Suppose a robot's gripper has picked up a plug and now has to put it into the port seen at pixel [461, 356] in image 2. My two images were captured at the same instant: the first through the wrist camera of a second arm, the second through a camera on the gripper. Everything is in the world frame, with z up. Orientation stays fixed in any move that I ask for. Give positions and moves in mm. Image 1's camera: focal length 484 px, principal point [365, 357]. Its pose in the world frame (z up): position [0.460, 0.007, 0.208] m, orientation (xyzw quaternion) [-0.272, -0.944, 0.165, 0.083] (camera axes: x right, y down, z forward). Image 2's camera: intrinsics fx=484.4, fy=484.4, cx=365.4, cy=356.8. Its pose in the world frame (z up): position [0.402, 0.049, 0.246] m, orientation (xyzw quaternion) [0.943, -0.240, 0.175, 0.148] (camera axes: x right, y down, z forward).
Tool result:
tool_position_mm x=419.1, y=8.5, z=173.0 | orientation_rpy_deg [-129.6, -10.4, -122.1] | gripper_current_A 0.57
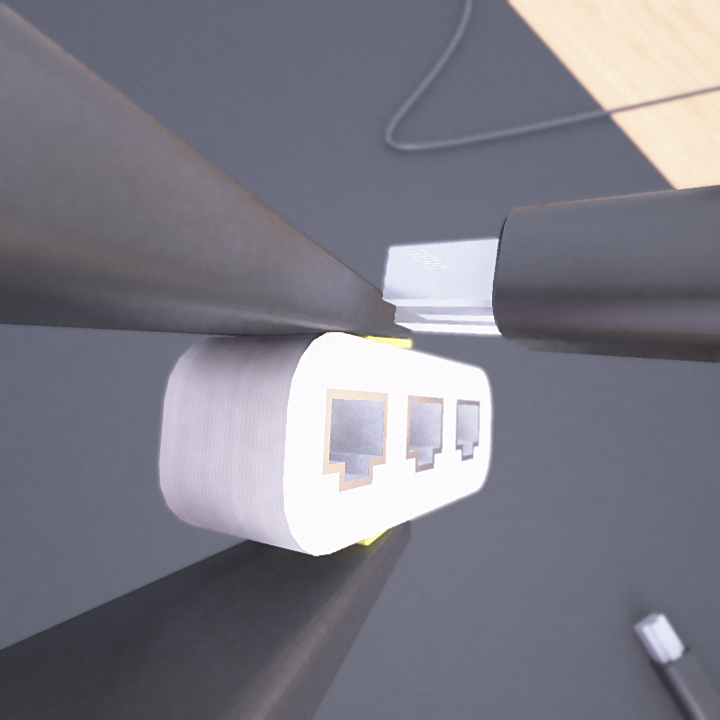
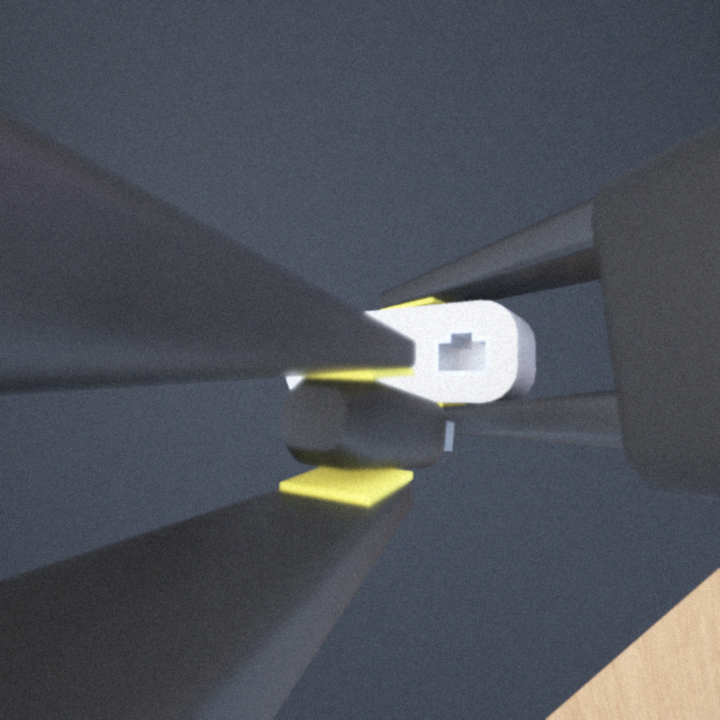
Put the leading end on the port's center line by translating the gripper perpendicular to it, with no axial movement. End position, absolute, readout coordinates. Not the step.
x=433.4, y=22.6, z=173.4
